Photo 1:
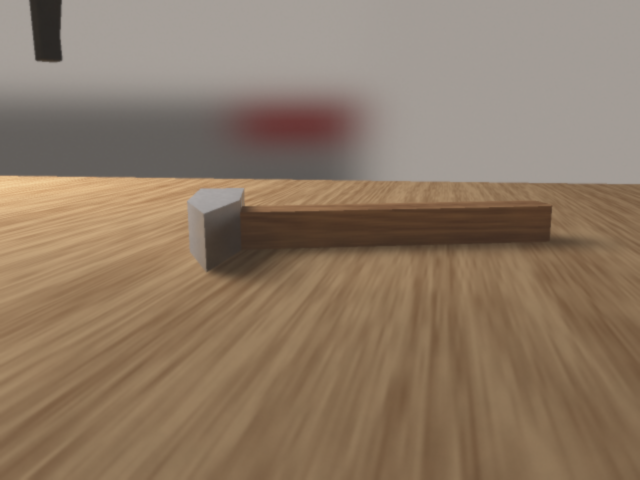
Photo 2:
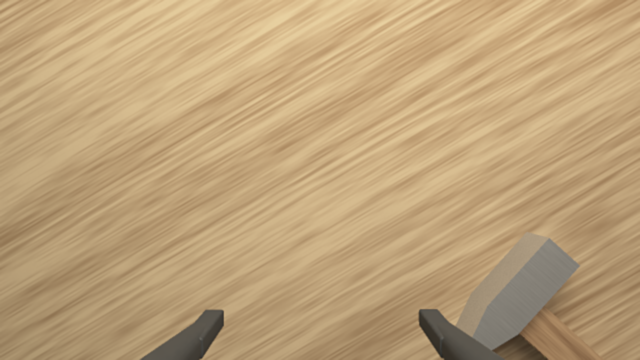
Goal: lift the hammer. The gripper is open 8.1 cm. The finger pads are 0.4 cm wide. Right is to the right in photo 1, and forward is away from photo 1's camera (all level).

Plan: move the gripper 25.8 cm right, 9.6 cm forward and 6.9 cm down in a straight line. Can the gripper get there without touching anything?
Yes
